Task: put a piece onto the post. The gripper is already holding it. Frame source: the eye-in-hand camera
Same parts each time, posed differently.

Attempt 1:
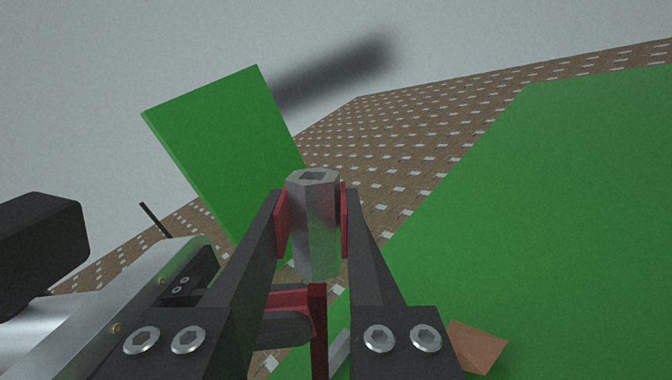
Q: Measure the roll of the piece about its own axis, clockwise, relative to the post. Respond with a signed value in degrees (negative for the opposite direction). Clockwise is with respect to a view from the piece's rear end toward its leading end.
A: 11.6
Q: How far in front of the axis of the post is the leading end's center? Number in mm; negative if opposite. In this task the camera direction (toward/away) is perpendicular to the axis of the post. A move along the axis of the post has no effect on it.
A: 0.4
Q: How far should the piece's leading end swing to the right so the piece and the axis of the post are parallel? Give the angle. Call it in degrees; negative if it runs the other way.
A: -1.5
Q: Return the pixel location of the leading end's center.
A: (319, 266)
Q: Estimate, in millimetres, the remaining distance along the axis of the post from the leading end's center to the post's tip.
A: 14.2 mm

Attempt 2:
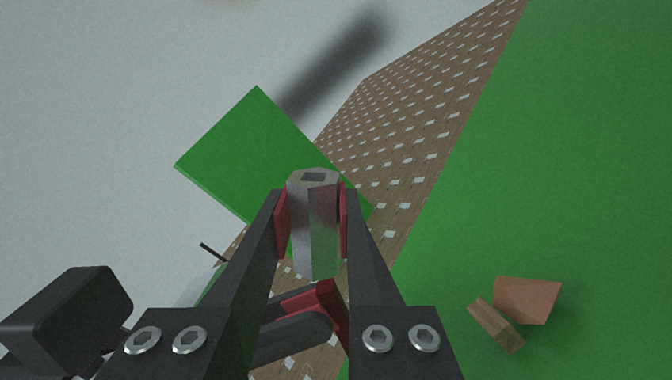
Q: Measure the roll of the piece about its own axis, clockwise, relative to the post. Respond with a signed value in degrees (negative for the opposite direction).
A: 7.8
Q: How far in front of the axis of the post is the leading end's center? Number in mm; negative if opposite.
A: 2.7
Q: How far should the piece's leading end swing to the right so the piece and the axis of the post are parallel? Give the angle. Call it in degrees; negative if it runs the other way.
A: 18.0
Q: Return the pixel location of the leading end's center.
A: (317, 265)
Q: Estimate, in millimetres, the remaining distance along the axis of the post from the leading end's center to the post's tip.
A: 15.2 mm

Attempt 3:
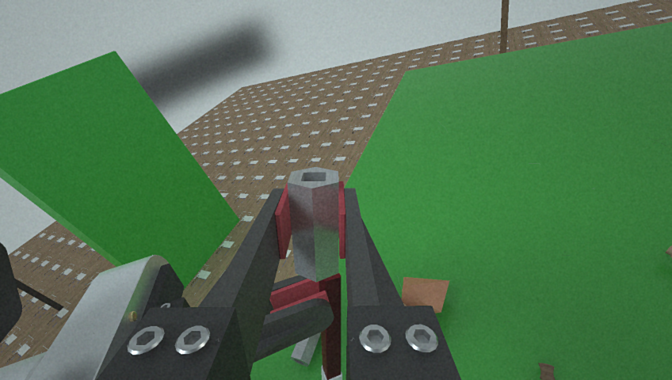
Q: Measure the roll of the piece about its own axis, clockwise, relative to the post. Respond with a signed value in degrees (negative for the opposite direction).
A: 22.1
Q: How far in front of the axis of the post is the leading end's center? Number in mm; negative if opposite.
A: 5.6
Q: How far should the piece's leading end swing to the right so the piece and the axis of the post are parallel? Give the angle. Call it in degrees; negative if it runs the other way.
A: 0.0
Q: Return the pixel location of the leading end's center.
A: (317, 265)
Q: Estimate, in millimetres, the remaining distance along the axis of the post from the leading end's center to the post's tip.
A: 10.3 mm

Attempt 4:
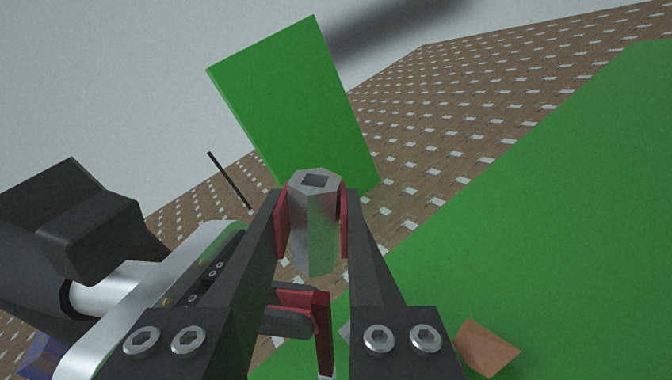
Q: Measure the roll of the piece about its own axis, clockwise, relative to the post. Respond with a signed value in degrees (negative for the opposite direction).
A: 0.1
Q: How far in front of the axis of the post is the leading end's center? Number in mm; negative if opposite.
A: 2.1
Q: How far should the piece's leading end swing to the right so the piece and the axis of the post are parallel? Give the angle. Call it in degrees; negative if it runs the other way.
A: 3.8
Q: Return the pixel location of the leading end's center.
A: (315, 260)
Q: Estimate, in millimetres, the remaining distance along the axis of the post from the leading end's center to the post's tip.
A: 31.5 mm

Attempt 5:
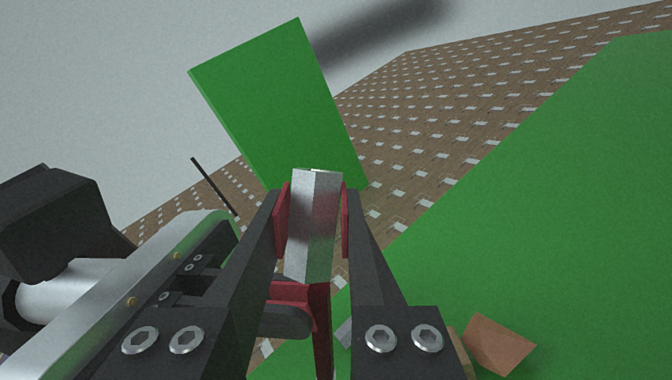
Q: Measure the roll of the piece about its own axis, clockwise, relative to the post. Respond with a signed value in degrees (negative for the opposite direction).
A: -4.3
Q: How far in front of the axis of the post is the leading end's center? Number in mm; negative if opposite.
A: 0.7
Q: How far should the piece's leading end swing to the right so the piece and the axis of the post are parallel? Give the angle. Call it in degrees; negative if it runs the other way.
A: 10.6
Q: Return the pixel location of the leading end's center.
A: (308, 273)
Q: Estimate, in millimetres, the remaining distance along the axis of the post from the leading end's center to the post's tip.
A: 10.8 mm

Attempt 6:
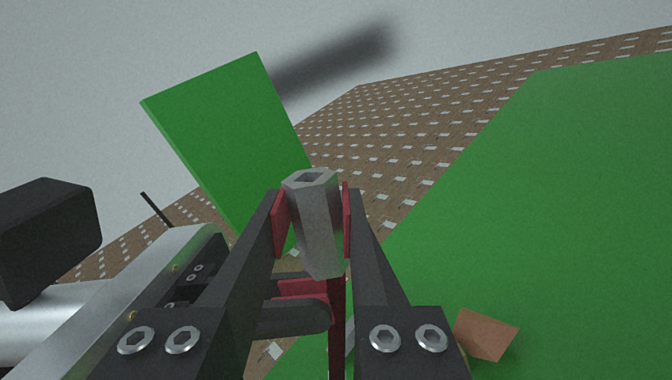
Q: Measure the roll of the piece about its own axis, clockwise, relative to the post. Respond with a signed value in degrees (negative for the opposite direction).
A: 25.6
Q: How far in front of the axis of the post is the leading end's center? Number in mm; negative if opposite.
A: -0.9
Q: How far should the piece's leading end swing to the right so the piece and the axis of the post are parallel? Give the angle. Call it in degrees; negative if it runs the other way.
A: -8.9
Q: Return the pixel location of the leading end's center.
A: (328, 264)
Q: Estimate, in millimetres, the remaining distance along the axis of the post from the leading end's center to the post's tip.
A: 6.9 mm

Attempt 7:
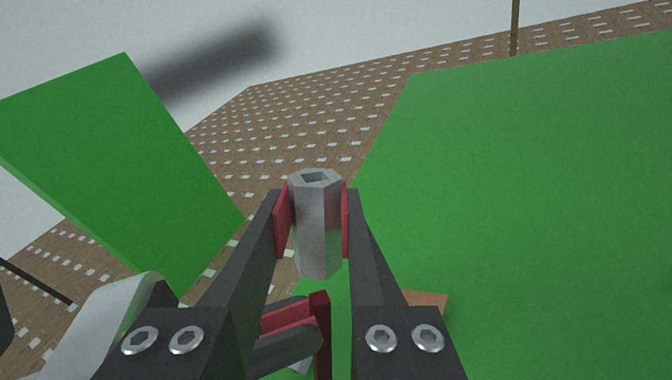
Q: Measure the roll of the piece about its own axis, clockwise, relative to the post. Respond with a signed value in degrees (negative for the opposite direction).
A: 0.0
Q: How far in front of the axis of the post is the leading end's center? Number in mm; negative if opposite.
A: -0.1
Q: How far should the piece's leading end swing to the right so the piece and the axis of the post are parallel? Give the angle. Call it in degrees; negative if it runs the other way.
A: -0.2
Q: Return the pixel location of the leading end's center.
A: (318, 264)
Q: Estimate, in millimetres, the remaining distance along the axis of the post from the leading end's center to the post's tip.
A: 21.4 mm

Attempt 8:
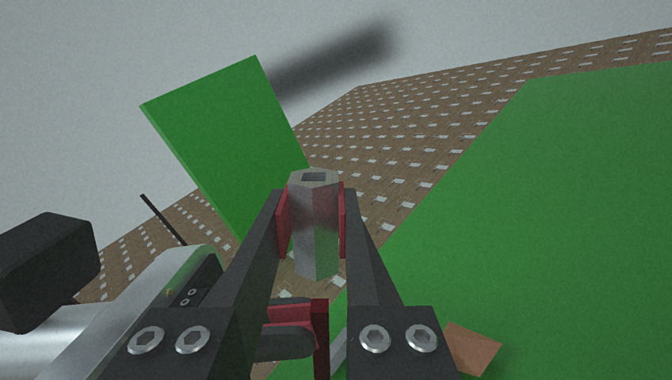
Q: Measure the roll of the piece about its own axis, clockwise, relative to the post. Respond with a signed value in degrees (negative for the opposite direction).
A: 0.0
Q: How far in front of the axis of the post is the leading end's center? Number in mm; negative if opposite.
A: 0.0
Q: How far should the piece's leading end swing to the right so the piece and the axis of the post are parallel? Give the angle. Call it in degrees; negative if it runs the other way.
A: 0.0
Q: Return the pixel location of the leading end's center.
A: (317, 265)
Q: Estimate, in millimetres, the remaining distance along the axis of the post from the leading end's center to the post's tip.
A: 26.6 mm
